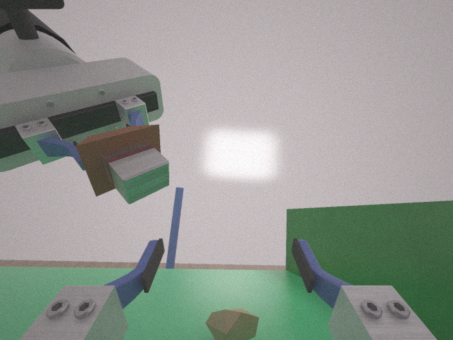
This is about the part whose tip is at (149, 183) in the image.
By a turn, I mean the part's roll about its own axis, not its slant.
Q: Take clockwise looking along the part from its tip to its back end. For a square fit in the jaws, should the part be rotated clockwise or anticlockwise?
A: anticlockwise
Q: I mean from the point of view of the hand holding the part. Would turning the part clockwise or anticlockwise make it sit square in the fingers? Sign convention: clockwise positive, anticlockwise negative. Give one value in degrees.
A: 6
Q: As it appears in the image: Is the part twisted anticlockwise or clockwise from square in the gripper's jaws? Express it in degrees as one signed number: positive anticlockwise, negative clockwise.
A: -6
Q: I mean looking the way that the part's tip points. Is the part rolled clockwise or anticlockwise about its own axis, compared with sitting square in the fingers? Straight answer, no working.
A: anticlockwise
